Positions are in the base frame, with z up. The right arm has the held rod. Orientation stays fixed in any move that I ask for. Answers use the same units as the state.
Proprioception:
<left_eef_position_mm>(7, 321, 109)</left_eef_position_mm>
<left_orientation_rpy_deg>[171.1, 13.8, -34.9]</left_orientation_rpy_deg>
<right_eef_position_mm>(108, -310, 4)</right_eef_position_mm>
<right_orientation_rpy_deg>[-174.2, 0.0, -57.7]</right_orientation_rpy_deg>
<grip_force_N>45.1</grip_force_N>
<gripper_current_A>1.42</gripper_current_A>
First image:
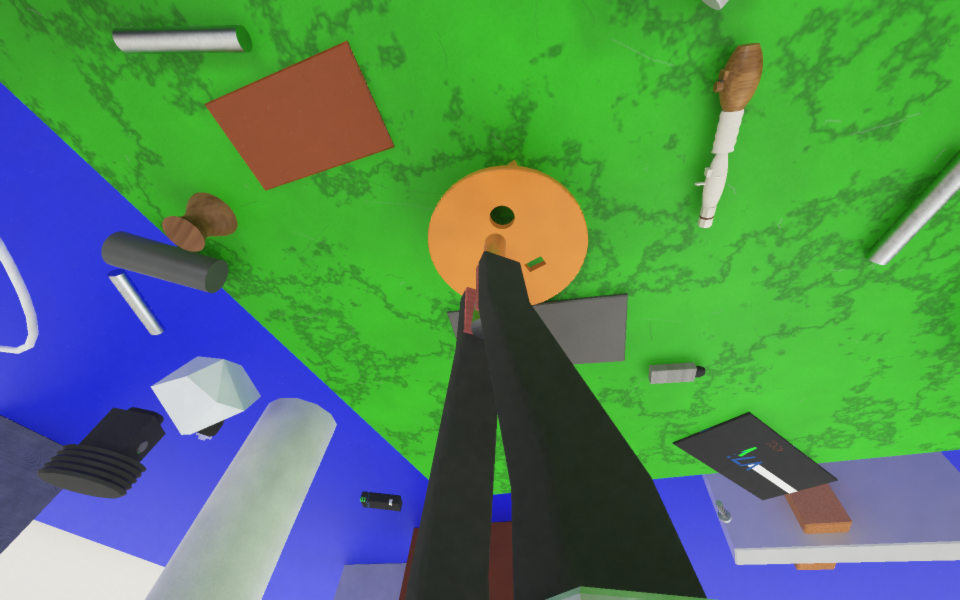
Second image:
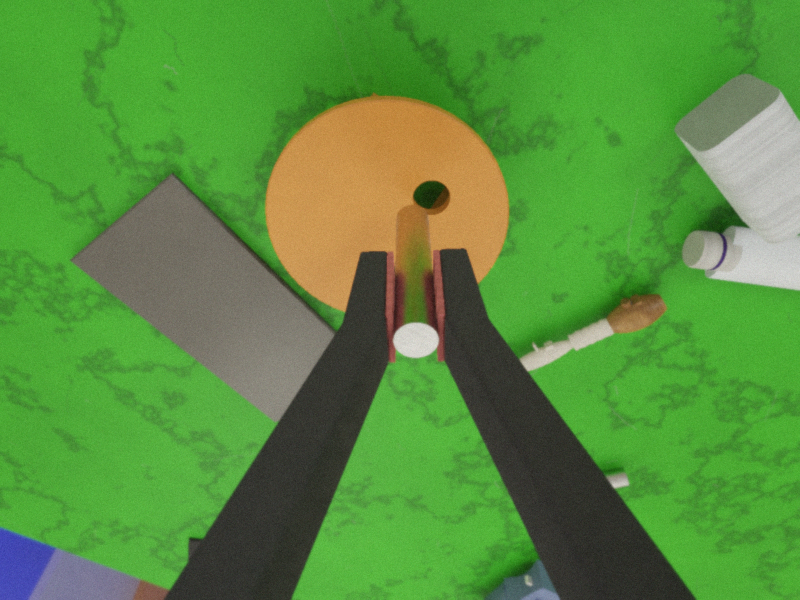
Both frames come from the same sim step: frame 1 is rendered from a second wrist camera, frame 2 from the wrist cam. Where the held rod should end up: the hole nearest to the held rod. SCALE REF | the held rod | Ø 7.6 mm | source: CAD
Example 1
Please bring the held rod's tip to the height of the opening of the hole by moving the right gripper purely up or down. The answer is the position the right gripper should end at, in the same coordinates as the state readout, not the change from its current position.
(108, -310, -7)

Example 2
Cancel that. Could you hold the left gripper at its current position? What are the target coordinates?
(7, 321, 109)
